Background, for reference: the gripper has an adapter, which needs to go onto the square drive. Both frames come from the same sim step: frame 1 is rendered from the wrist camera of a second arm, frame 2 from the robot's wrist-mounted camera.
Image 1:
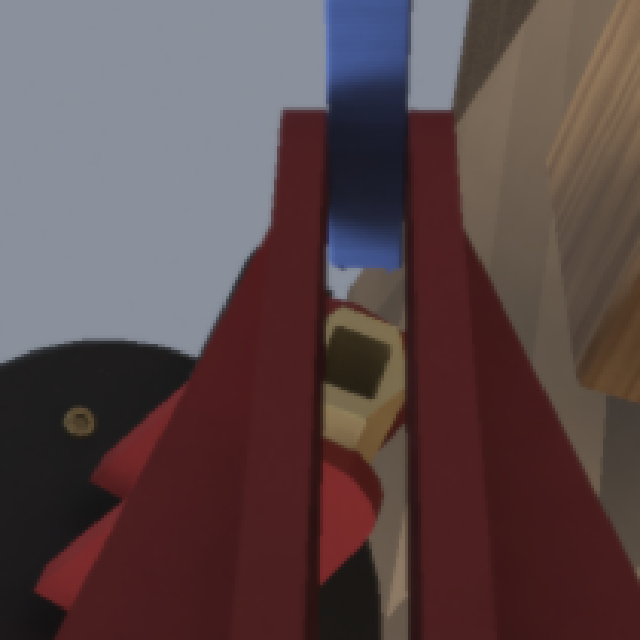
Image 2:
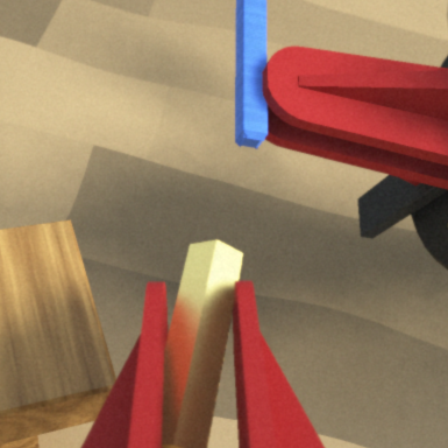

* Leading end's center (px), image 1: (354, 362)
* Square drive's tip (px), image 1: (367, 249)
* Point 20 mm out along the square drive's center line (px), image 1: (366, 376)
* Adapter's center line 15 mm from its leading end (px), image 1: (334, 409)
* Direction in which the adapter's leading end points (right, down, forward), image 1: [0.15, -0.50, -0.86]
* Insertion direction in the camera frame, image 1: [-0.01, -0.68, -0.73]
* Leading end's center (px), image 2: (215, 256)
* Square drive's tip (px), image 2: (250, 143)
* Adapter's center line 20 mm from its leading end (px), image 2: (198, 337)
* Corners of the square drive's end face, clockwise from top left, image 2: (244, 135), (265, 139), (257, 150), (237, 146)
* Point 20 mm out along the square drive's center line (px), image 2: (251, 219)
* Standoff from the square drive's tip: 30.6 mm
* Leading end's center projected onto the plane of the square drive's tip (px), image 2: (218, 133)
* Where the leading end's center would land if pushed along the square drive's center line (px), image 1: (354, 174)
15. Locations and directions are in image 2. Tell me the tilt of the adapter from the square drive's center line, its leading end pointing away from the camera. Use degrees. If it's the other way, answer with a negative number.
+13
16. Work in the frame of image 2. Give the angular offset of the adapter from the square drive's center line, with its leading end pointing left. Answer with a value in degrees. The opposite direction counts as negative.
-9
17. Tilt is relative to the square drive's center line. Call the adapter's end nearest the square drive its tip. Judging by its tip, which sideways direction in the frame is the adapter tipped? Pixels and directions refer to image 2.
Right
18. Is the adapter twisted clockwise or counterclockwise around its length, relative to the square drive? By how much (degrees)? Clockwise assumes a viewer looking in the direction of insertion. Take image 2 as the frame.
16 degrees counterclockwise
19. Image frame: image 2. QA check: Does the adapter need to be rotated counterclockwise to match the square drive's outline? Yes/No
No
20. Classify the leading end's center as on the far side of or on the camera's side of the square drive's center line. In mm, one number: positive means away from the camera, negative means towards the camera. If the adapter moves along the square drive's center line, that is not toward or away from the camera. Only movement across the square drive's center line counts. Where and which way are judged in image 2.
-4.2
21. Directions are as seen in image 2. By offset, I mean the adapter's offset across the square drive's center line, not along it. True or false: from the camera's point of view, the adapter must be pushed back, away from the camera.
True
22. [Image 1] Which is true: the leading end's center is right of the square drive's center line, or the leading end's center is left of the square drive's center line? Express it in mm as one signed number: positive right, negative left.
-1.2
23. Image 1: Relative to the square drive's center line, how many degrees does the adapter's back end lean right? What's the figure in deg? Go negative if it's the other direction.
-9
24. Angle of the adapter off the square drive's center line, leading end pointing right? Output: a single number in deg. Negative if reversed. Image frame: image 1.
+9
